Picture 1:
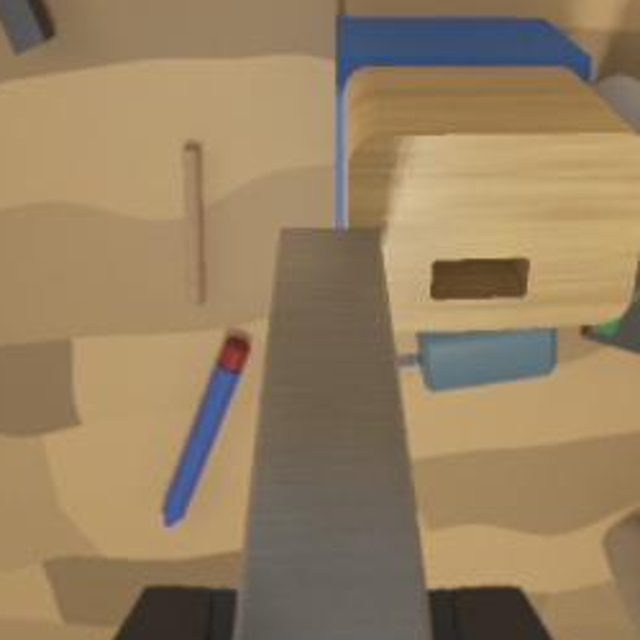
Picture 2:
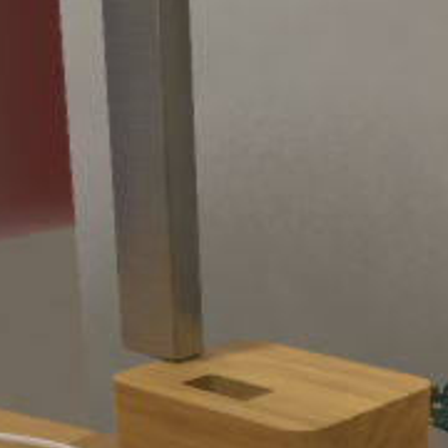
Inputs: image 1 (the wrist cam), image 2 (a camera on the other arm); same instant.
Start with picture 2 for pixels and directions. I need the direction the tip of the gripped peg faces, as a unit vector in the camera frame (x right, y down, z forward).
[-0.01, 0.97, 0.25]

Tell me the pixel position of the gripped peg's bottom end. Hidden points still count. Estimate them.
[162, 353]

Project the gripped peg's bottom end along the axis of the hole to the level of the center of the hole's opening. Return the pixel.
[162, 354]

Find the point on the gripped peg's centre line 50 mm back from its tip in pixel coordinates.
[150, 108]

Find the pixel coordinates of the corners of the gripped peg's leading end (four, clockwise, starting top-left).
[127, 350], [149, 344], [198, 357], [176, 363]

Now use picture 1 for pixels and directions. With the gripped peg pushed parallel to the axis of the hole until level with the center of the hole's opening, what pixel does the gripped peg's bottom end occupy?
[329, 245]

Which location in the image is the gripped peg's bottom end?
[329, 246]

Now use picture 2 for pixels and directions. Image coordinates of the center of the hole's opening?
[227, 386]

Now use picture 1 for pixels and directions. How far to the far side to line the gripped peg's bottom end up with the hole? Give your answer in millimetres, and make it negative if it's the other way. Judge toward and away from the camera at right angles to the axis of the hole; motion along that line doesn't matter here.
11.9

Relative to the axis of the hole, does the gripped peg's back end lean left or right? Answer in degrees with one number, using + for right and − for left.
0

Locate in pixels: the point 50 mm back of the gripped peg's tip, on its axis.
[330, 425]

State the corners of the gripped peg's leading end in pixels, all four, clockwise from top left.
[284, 230], [374, 230], [373, 261], [285, 261]

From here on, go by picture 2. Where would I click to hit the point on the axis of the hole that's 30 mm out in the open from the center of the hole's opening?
[220, 229]

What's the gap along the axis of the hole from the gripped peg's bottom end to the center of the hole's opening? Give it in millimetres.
0.2 mm

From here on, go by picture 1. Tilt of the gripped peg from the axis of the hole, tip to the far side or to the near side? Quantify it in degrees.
0°

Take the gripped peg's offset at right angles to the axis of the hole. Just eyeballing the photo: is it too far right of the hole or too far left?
It's too far left.

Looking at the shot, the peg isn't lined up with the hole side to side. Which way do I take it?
Right

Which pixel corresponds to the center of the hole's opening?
[480, 279]

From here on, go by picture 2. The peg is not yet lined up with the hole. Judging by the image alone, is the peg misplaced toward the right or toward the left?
Toward the left
